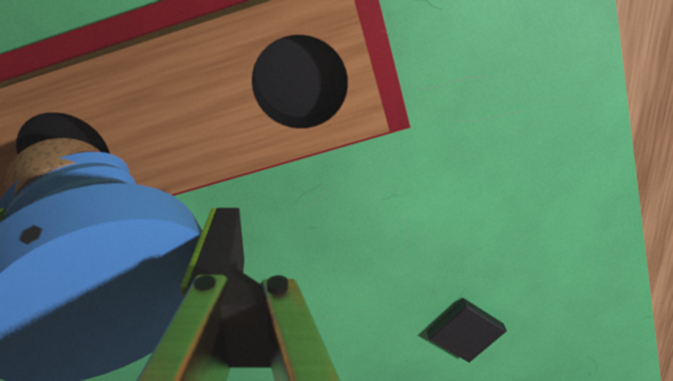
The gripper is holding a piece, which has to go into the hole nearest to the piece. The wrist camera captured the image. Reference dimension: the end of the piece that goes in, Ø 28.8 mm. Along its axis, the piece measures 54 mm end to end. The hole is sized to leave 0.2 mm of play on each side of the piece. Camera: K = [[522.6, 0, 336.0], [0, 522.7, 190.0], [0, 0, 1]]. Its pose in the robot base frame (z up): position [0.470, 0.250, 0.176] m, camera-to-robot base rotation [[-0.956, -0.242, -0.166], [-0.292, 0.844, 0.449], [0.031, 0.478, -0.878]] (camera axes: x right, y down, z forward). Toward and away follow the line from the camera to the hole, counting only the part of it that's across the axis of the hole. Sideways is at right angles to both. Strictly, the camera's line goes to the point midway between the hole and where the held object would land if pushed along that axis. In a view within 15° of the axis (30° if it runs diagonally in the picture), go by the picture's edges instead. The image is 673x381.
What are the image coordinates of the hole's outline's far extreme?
(37, 182)

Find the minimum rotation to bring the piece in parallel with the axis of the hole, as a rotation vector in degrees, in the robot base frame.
[7, 34, 0]

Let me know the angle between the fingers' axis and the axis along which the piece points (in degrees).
36

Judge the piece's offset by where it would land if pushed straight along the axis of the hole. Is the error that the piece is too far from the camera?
Yes

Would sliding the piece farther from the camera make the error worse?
Yes

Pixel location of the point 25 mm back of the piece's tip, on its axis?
(78, 228)

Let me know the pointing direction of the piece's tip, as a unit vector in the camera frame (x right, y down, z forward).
[-0.53, -0.62, 0.58]

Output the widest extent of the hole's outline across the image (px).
100

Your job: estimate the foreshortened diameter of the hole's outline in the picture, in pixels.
77

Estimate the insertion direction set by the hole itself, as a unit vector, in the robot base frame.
[0.00, 0.00, -1.00]

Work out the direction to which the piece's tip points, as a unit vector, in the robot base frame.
[0.56, -0.11, -0.82]

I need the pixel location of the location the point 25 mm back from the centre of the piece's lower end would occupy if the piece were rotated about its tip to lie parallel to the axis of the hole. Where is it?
(17, 217)

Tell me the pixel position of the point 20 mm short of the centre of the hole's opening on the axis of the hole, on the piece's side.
(34, 185)

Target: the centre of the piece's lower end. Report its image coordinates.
(58, 174)

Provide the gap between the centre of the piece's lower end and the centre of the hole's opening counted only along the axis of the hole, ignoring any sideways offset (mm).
7.9

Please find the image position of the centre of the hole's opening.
(64, 155)

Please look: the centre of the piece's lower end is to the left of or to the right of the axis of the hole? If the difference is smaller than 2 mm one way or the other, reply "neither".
Right

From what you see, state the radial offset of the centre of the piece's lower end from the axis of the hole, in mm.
3.0
